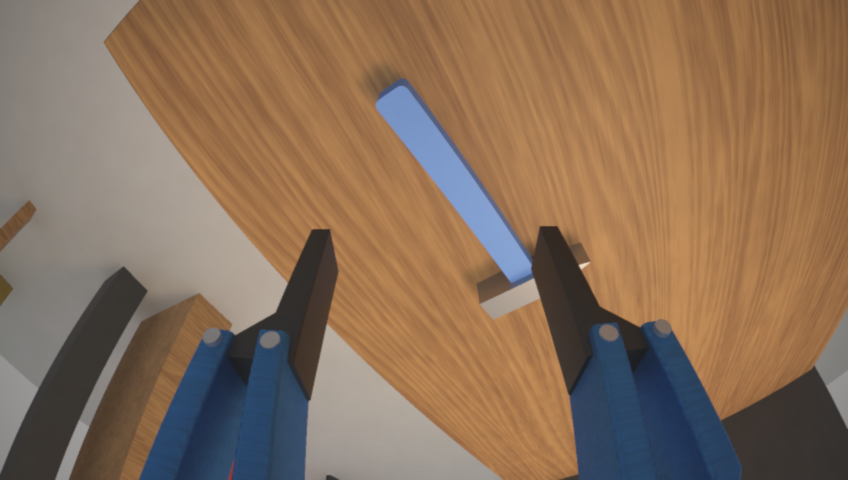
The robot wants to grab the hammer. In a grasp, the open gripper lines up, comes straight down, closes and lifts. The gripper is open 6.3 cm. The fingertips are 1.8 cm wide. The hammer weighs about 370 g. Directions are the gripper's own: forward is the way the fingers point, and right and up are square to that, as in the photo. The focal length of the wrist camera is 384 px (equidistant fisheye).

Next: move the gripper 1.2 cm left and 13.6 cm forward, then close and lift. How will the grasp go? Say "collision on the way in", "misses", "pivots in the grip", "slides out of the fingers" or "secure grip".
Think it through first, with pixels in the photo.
Open fingertips: (358, 110) and (460, 108)
Their height above the table: 0.4 cm
Way in: clear.
The fingers overlap it by 1.4 cm from their tips.
Width at the pads: 3.5 cm
Once gripped, the pads press on it about 10° from head-on.
Weight: about 370 g
Center of mass: (519, 274), 15.8 cm horizontally from the middle of where it's gripped
That's more twist than the pads can resist.
Answer: pivots in the grip
